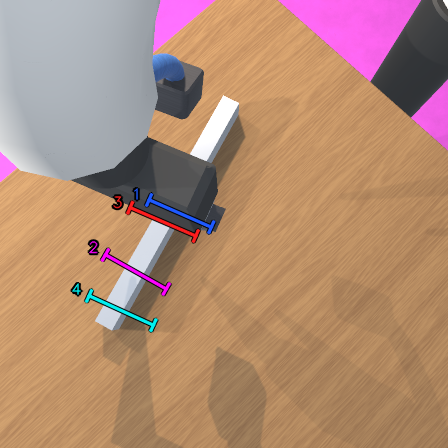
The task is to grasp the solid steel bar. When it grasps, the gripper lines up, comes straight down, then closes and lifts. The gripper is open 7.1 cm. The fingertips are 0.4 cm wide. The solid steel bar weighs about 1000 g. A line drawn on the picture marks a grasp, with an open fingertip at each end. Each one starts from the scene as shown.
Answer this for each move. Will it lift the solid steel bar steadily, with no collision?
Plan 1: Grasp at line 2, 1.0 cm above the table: No.
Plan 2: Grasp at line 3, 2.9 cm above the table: No.
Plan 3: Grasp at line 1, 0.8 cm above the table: Yes.
